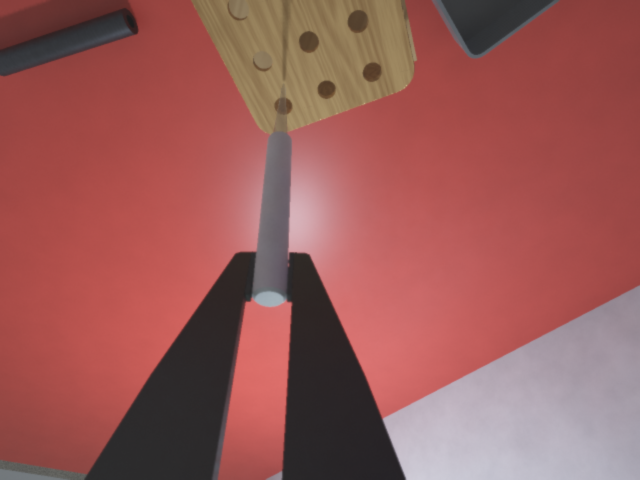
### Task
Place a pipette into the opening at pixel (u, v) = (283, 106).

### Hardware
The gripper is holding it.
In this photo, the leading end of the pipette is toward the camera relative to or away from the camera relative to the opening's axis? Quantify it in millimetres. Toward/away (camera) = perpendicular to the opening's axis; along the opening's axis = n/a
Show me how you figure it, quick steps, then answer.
Tip at (283, 84), opening at (283, 106)
Gap along the axis ≈ 1.1 mm
Pushed straight in, it lands at (283, 83)
Its miss has a component of 22.0 px toward the camera
Scale that way ≈ 1.87 px/mm
Offset = 22.0 / 1.87 = 11.8 mm
=> Toward, 11.8 mm
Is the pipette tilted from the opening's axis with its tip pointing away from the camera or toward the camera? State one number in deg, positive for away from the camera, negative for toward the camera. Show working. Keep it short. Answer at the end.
If it were straight, the pipette would be seen about 22° from end-on
It's seen about 28° from end-on
Its back end leans 28 - 22 = 6° away from the camera, so its tip points toward the camera
=> -6
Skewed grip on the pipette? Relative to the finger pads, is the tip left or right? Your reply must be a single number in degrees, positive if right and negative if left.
-1
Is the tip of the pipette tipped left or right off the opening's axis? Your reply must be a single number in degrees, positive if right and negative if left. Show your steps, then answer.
Tip at (283, 84)
50 mm back along its center line: (279, 143)
If it were straight, that would be at (276, 132)
The difference has a component of 4.7 px right
At about 2.4 px/mm, that's 4.7 / 2.4 = 2.0 mm
Its back end leans asin(2.0 / 50) = 2° that way, so its tip points left
=> -2
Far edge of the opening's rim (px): (282, 114)
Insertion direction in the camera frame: [-0.01, -0.68, 0.73]
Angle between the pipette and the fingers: 6°
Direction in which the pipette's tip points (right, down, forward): [-0.03, -0.76, 0.65]
